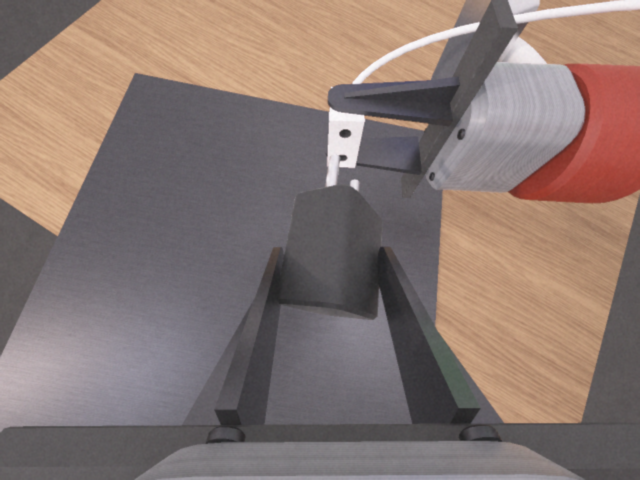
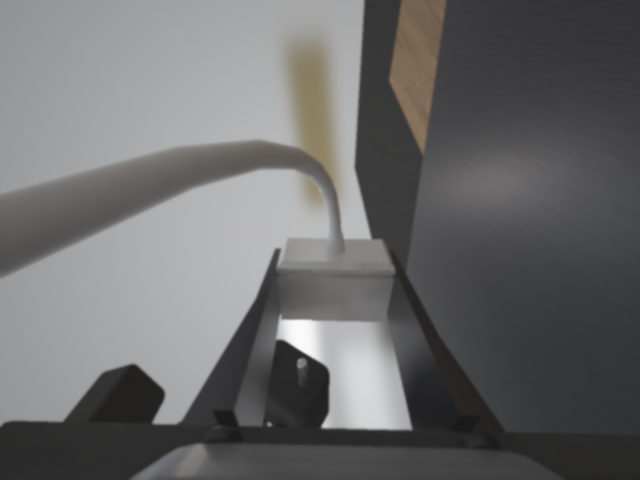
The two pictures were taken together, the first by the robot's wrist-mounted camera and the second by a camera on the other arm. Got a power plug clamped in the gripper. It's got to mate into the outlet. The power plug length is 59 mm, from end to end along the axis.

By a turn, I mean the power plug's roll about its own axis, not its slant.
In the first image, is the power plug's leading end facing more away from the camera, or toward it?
away
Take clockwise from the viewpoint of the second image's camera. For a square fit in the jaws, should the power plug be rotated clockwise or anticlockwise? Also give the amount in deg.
anticlockwise, 32°
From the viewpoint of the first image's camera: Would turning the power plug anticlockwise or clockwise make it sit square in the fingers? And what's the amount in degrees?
clockwise, 32°
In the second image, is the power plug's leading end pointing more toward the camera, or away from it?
toward
